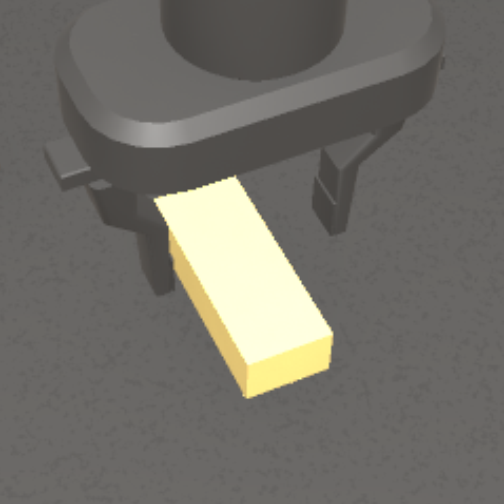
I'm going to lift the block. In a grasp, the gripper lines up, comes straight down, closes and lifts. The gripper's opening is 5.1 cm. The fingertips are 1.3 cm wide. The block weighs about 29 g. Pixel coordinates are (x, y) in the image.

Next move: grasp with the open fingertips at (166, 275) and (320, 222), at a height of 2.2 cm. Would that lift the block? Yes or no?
No
